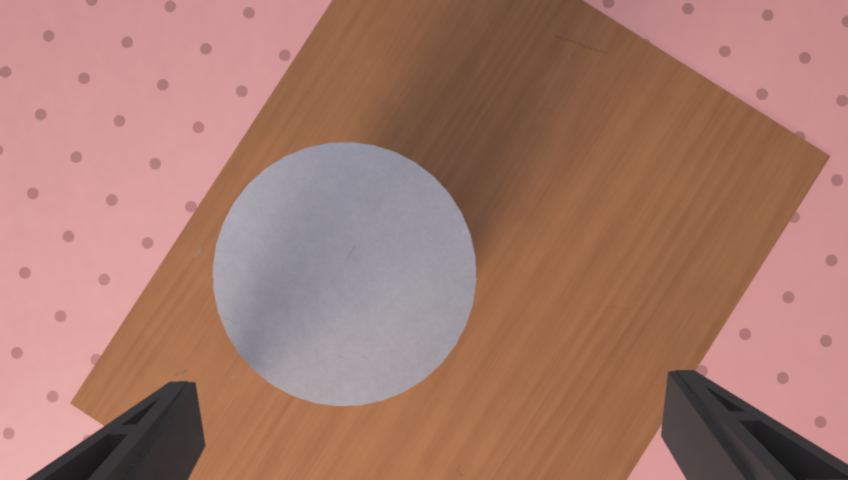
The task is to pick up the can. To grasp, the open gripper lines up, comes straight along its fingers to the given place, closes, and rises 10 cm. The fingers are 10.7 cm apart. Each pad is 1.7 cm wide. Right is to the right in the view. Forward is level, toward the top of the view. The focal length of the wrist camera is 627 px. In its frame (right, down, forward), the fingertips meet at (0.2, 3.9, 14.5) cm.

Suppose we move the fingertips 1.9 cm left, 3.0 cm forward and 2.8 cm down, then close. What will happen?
It's held firmly, and lifts cleanly.

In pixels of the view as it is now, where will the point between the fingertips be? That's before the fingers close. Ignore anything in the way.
(364, 274)

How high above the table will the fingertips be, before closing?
10.4 cm
